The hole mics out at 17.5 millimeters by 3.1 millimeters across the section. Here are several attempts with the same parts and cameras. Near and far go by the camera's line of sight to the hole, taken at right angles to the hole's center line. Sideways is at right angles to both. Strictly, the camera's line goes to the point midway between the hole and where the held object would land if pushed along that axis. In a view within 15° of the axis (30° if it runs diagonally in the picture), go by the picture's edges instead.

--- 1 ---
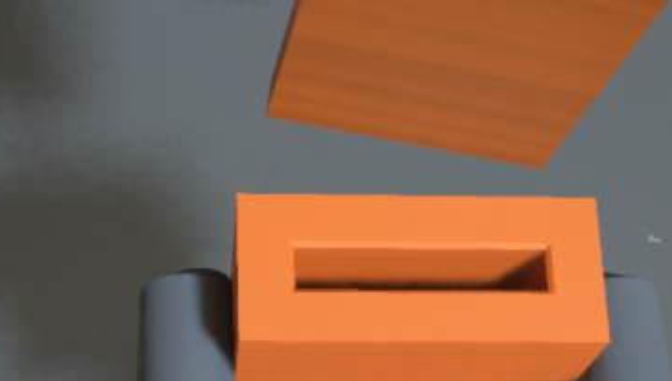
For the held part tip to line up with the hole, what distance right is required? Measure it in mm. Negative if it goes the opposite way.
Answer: 4.0
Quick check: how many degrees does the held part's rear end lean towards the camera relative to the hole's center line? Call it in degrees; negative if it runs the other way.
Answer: -2.2
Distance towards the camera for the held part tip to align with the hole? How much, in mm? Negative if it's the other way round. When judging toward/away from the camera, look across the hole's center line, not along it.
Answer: 2.0
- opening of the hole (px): (422, 267)
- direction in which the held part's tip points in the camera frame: [-0.17, 0.28, 0.94]

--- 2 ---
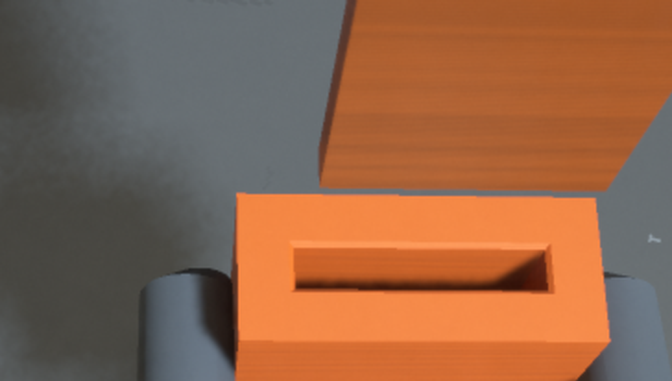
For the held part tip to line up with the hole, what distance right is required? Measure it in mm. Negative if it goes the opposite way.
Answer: 0.0
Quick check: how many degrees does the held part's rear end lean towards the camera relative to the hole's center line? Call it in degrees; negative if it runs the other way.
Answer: 0.0
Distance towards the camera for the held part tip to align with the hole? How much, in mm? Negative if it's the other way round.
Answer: 0.0
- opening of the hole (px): (422, 267)
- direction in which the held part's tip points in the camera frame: [-0.07, 0.28, 0.96]

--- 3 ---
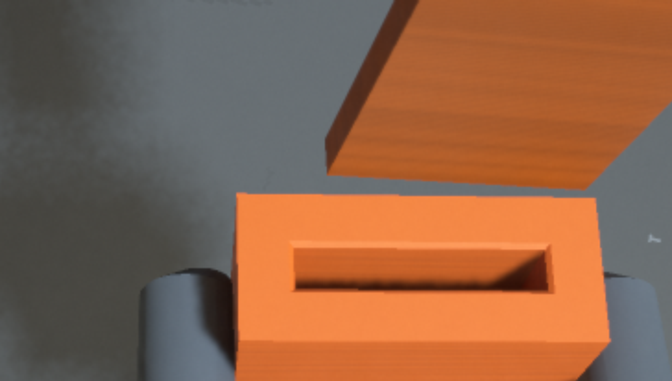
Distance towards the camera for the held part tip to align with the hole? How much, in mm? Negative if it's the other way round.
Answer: 2.6
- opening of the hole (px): (422, 267)
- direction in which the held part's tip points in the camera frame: [-0.21, 0.26, 0.94]

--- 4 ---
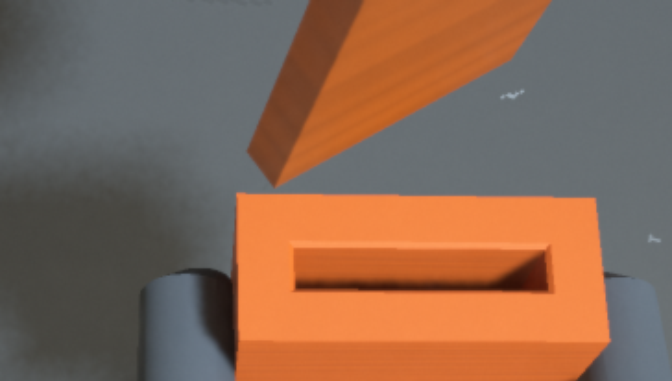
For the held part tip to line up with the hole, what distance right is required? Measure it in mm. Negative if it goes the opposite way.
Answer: 5.3
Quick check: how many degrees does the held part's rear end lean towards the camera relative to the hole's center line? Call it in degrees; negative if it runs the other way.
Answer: -6.8
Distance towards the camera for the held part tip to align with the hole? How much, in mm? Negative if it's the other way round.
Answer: -2.0
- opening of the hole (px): (422, 267)
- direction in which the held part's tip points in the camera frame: [-0.25, 0.33, 0.91]

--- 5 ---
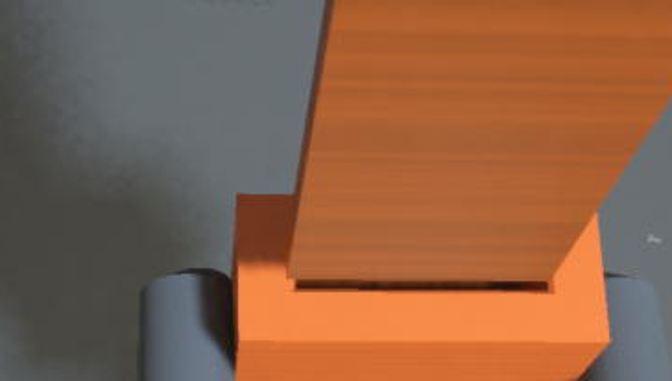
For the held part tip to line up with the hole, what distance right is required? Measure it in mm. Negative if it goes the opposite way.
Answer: 0.3
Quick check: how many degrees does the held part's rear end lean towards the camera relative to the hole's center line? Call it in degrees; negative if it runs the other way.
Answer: -0.3
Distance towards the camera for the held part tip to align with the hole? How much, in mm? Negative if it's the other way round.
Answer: -2.8
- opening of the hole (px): (422, 267)
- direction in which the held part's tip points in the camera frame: [-0.07, 0.29, 0.96]

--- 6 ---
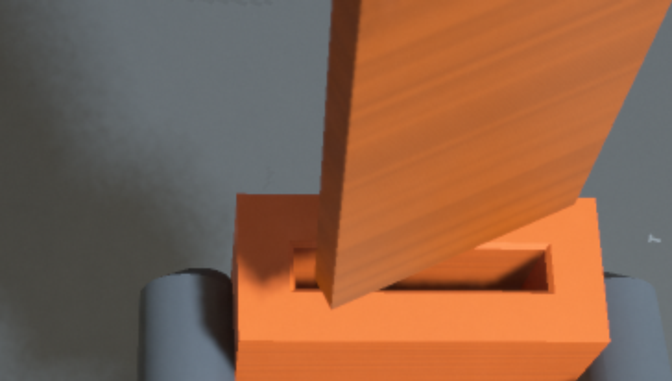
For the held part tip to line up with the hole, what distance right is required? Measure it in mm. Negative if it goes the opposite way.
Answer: -0.7
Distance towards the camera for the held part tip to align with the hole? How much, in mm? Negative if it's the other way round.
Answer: -1.8
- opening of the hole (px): (422, 267)
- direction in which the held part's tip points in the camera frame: [0.00, 0.29, 0.96]

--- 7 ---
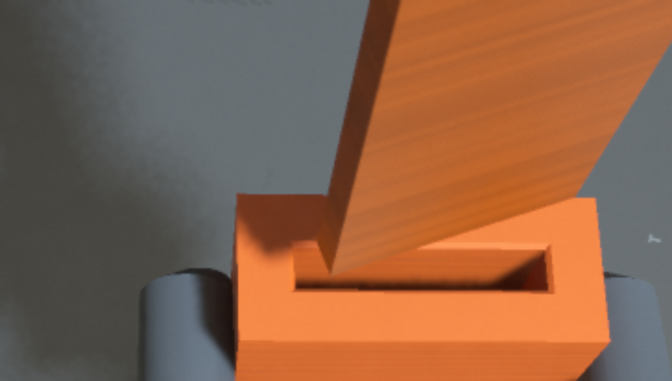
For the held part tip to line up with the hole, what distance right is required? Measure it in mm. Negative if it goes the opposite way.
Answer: -0.3
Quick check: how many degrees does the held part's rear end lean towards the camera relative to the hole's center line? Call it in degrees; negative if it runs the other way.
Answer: 0.0
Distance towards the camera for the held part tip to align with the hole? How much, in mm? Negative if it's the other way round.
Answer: 0.2
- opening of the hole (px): (422, 267)
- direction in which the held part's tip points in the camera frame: [-0.07, 0.28, 0.96]

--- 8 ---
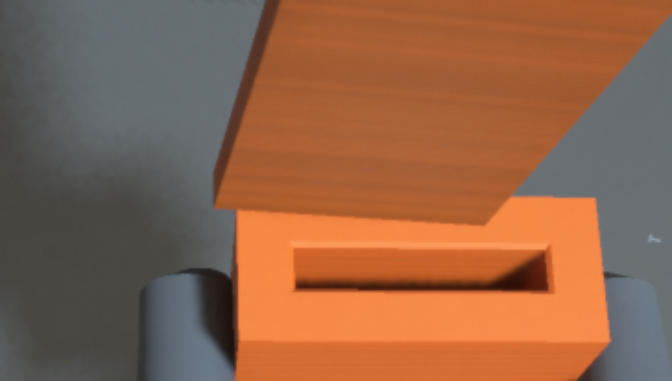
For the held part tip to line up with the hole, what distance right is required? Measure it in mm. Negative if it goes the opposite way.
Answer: 5.7
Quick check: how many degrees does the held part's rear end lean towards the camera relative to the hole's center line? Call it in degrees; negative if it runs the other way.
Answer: 1.4
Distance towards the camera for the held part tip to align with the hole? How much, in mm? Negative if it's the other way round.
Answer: -2.1
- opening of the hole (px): (422, 267)
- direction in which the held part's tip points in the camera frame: [-0.18, 0.22, 0.96]
